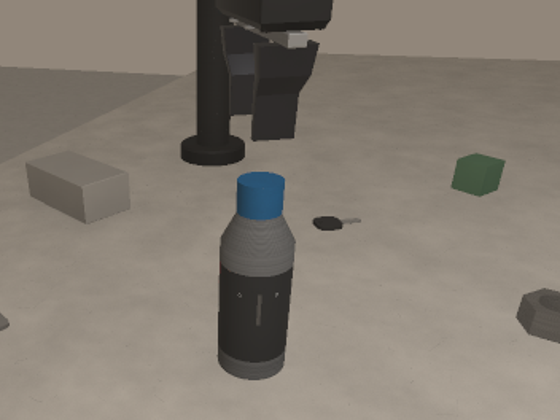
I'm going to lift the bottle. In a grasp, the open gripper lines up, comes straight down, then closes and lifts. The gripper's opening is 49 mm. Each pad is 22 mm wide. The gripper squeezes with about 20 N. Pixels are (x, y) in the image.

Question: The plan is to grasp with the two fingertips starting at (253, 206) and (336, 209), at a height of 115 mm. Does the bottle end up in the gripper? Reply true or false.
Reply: false
